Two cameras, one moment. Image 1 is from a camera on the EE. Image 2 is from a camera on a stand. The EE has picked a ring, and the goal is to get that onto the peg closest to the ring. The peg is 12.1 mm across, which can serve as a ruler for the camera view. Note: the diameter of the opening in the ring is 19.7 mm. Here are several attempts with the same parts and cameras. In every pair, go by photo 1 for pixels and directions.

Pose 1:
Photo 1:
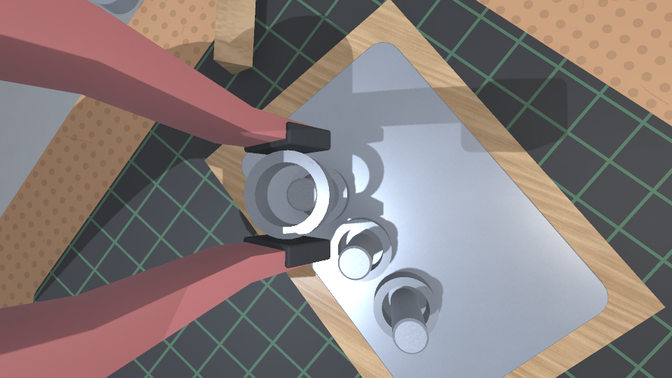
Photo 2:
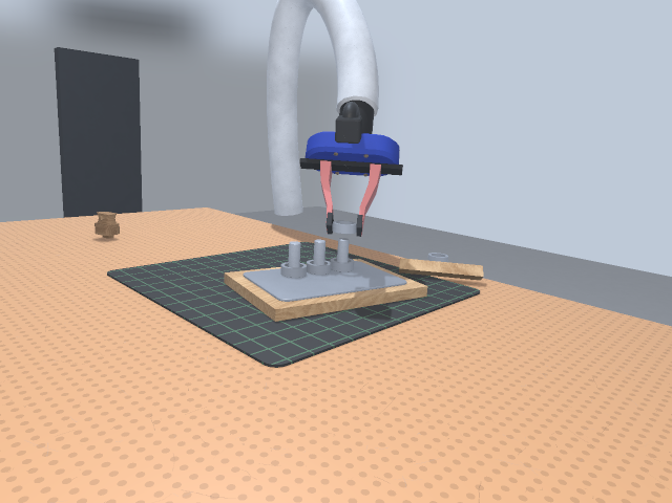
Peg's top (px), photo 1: (301, 194)
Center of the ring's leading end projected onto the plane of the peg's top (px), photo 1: (301, 194)
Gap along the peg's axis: 8.2 mm

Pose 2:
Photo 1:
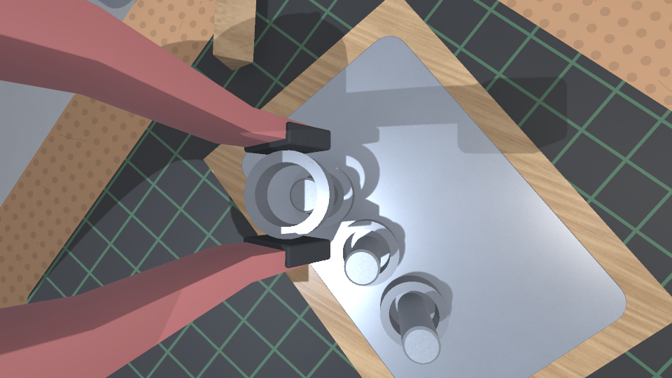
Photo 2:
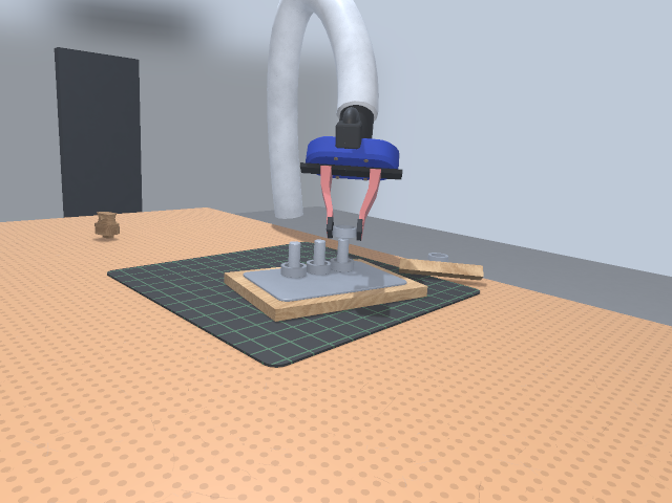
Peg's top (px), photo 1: (305, 195)
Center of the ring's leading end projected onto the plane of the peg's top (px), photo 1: (297, 194)
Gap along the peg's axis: 2.9 mm

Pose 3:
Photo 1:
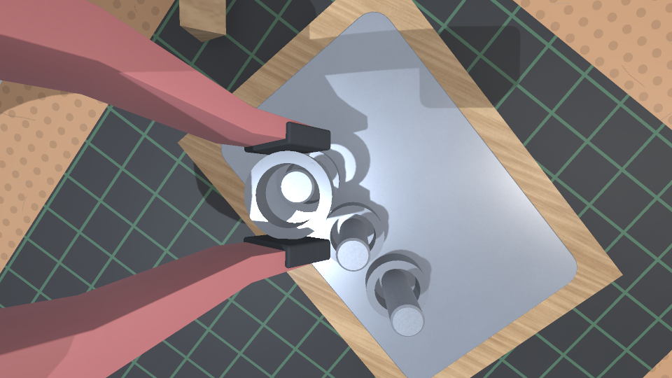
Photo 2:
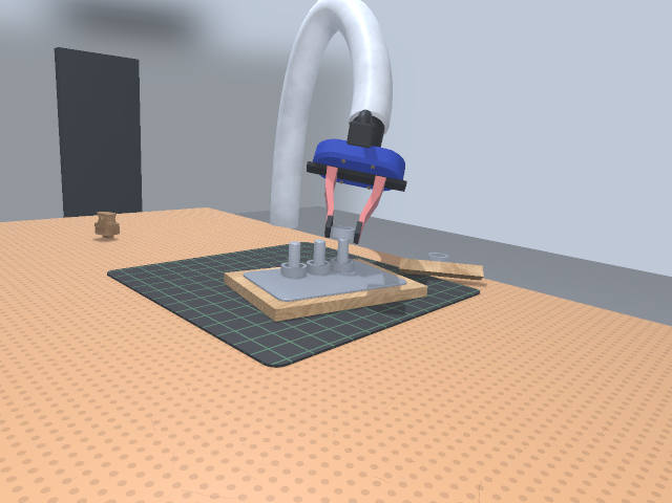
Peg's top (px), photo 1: (296, 187)
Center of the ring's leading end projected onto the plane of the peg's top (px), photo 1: (296, 192)
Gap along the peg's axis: 2.6 mm
